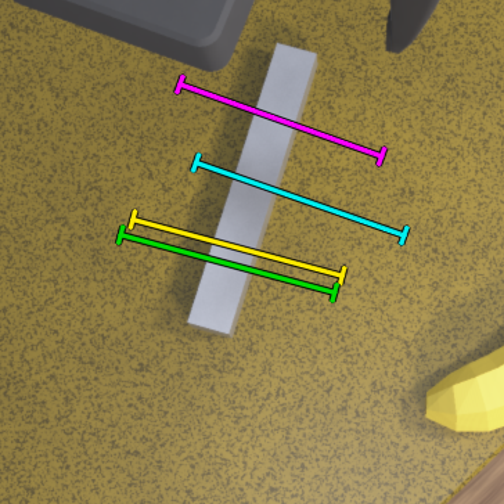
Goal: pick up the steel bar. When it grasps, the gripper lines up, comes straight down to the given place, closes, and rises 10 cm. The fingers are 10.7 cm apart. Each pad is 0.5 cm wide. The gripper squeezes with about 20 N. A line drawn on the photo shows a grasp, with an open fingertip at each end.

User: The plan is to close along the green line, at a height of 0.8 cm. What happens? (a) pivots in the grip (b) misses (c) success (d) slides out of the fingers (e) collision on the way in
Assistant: c
